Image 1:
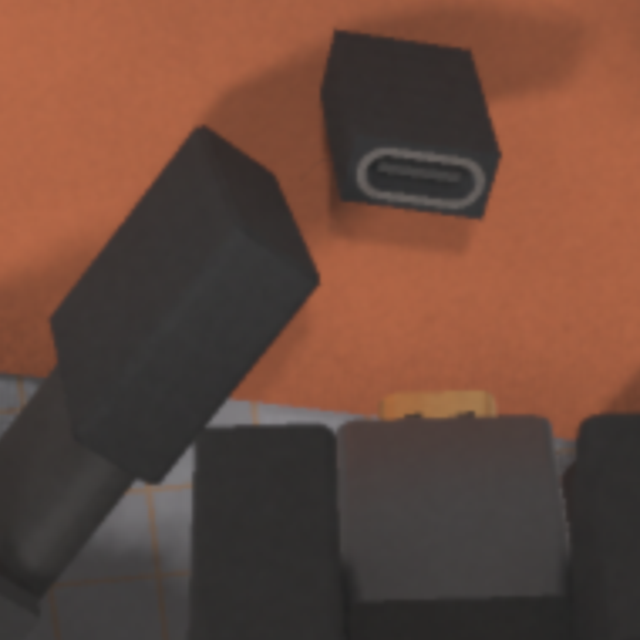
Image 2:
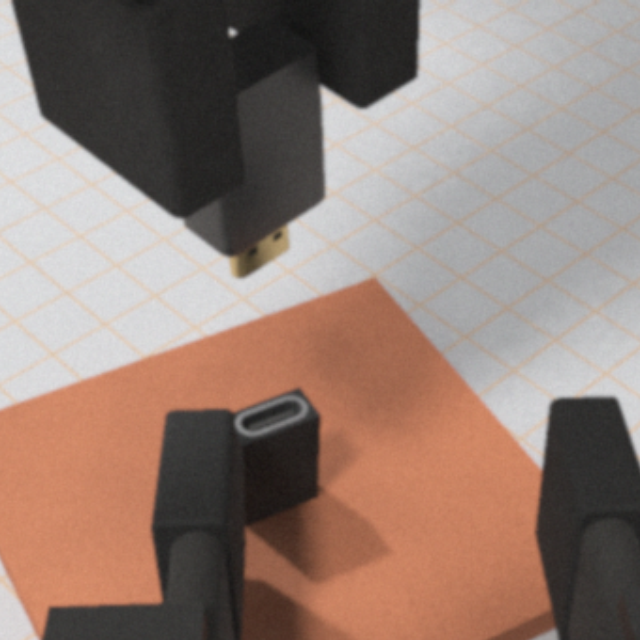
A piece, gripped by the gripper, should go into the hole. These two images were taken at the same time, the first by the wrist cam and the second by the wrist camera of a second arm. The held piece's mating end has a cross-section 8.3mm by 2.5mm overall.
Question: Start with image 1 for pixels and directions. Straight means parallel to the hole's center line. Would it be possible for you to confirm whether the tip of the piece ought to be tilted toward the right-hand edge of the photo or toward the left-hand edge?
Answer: It ought to be tilted toward the left-hand edge.
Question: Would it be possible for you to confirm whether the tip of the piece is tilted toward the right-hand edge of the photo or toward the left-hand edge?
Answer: It is tilted toward the right-hand edge.
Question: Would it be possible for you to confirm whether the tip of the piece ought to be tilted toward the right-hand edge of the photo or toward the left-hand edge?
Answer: It ought to be tilted toward the left-hand edge.
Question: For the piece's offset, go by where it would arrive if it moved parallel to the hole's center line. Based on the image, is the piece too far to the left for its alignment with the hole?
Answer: Yes
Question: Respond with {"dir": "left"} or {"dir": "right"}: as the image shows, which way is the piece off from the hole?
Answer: {"dir": "left"}
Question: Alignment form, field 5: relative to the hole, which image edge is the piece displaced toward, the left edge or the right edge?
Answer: Left edge
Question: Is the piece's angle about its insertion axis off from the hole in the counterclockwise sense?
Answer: Yes.
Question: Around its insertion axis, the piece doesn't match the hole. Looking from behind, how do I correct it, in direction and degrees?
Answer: Clockwise by 14°
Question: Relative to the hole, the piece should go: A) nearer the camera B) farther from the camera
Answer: A
